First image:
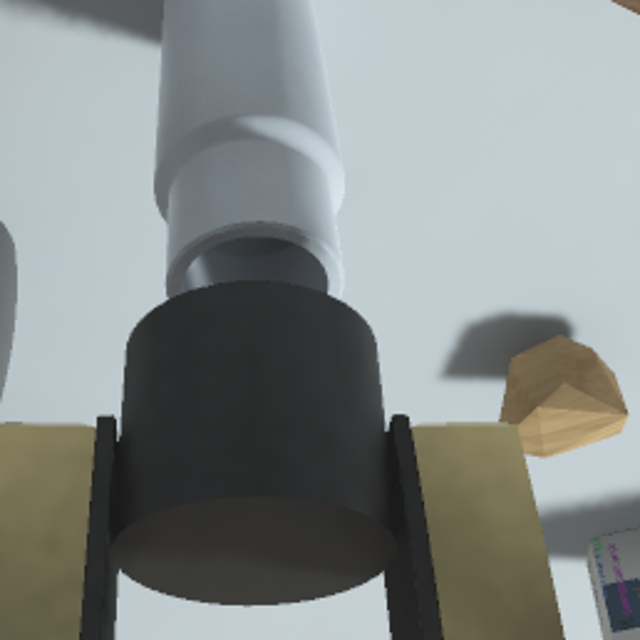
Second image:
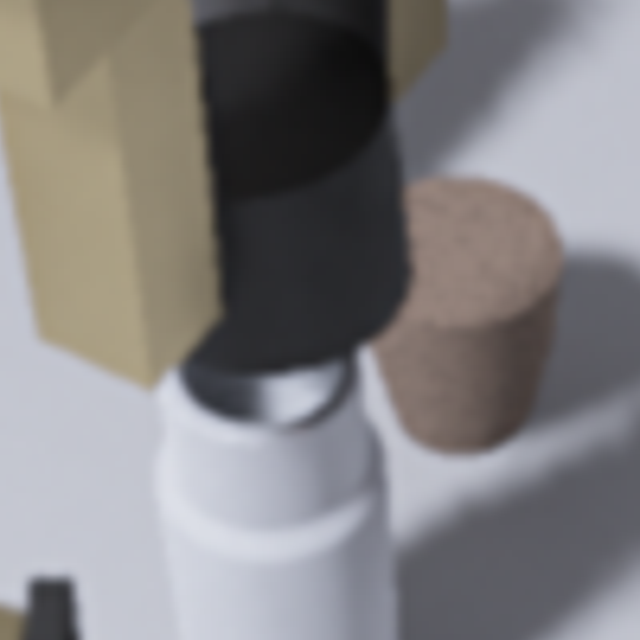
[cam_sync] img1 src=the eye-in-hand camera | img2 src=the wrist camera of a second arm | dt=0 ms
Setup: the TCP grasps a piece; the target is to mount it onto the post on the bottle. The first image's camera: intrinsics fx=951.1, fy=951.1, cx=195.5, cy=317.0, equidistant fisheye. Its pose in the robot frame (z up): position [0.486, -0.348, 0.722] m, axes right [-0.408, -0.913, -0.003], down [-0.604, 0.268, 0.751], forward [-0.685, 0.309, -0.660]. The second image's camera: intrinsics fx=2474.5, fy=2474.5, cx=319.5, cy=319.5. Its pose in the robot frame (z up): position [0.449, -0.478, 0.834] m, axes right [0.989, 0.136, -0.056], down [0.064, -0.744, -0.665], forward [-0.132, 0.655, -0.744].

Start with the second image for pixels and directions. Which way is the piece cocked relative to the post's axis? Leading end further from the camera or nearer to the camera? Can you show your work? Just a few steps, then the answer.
If it were straight, the piece would be seen about 43° from end-on
It's seen about 46° from end-on
Its tail end leans 46 - 43 = 3° further from the camera, so its leading end points nearer to the camera
Answer: Nearer
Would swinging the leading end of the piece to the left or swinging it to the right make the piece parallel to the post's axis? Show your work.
Leading end at (278, 280)
20 mm back along its center line: (251, 122)
If it were straight, that would be at (263, 129)
The difference has a component of 11.6 px to the left
At about 11.16 px/mm, that's 11.6 / 11.16 = 1.0 mm
Its tail end leans asin(1.0 / 20) = 3° that way, so its leading end points to the right
Answer: Left
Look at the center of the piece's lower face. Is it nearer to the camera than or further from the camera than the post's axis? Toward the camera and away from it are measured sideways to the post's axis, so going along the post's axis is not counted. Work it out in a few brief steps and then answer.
The second image: leading end at (278, 280), post at (259, 360)
The first image: leading end at (251, 357), post at (255, 289)
Let g be the gap along the axis, d the offset away from the second image's camera, and s the offset to the right in the second image
s ≈ 2.7 mm
In the second image it looks 7.3 mm out along the axis: 0.66 g + 0.75 d - 0.01 s = 7.3
In the first image it looks -0.7 mm across the axis (right is positive): -0.84 d - 0.54 s = -0.7
Solving: g = 12.1 mm, d = -0.9 mm
Answer: Nearer
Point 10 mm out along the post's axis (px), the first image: (258, 357)
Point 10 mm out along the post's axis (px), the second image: (251, 292)
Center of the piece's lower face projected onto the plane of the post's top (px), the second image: (287, 363)
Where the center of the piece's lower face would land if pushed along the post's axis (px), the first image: (247, 273)
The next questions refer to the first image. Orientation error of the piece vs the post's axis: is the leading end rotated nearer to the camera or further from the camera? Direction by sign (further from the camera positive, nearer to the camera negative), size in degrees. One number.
-4
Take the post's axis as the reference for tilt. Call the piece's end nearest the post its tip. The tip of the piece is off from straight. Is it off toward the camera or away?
toward
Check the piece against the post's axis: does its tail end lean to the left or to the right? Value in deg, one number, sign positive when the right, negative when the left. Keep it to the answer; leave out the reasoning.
-1
